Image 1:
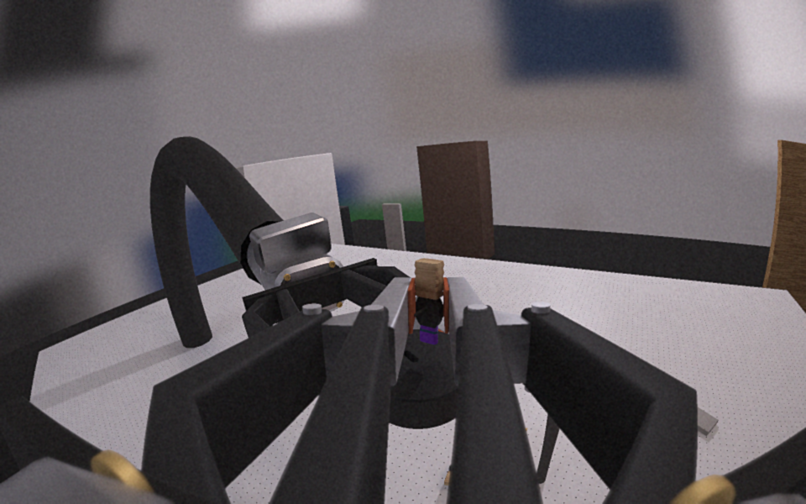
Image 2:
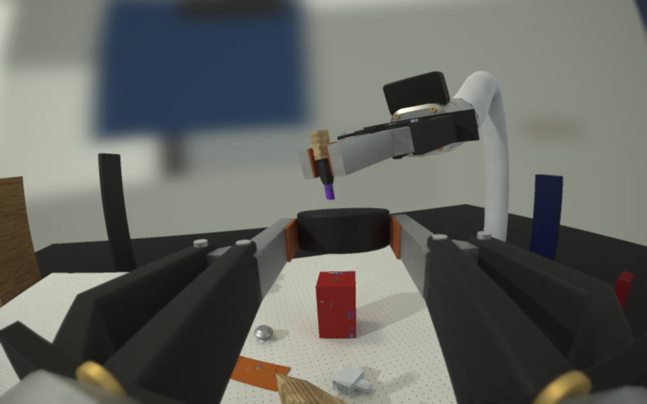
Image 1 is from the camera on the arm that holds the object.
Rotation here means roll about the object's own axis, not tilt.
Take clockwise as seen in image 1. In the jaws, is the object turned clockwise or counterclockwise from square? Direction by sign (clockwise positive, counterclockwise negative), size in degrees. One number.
29
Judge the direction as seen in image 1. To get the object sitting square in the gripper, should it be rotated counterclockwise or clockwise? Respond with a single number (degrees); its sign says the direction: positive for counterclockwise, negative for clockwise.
29
